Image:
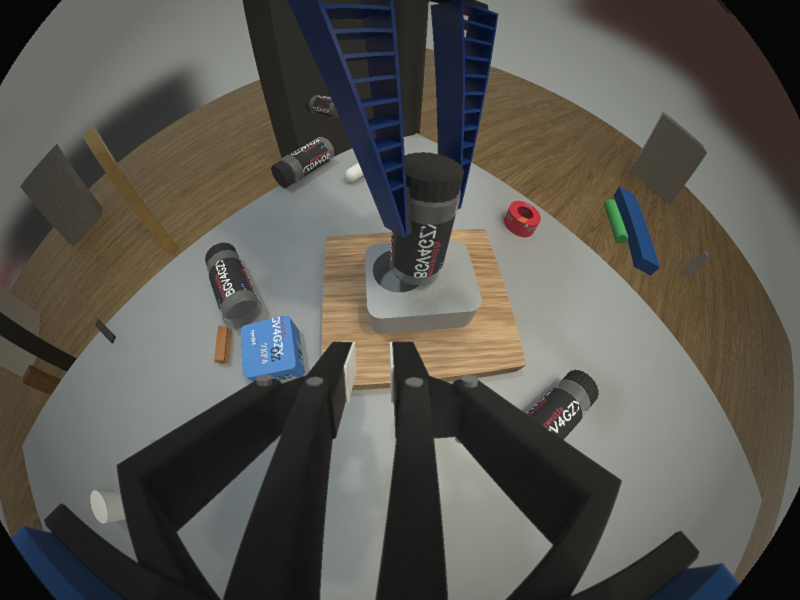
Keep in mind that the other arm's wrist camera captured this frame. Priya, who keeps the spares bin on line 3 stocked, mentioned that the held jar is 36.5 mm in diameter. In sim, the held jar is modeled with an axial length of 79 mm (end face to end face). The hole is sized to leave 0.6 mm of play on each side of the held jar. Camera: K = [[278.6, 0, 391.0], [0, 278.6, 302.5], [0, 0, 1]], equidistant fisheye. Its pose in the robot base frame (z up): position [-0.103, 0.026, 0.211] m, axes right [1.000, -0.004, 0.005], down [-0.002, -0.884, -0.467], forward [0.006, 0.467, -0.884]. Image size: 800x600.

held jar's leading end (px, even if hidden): (415, 266)
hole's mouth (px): (399, 269)
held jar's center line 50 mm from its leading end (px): (424, 209)
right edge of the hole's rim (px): (425, 272)
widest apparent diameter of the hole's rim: 53 px
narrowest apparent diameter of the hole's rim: 43 px
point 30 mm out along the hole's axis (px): (400, 242)
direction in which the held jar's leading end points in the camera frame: [-0.04, 0.57, 0.82]
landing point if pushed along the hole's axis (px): (415, 269)
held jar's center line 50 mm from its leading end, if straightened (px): (422, 215)
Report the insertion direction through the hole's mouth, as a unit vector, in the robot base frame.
[0.00, 0.00, -1.00]
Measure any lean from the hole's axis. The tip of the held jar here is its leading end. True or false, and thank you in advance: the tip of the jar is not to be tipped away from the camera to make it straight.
False
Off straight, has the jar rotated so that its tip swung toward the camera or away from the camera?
Toward the camera
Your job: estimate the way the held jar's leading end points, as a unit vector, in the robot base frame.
[-0.03, -0.12, -0.99]
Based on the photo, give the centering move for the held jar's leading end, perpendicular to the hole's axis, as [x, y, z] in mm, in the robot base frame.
[-11.7, -0.2, 0.0]
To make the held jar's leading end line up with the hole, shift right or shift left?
left
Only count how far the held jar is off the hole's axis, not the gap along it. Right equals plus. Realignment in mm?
-11.6 mm
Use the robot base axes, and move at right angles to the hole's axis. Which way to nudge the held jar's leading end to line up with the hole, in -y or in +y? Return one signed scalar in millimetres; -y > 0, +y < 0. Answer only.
+0.2
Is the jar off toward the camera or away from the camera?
away from the camera
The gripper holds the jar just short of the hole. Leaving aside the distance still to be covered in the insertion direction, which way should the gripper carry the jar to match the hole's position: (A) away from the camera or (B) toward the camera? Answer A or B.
B
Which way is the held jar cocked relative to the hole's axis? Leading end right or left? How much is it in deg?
left, 1°
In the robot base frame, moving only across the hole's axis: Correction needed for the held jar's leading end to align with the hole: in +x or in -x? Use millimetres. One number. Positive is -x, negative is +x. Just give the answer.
+11.7
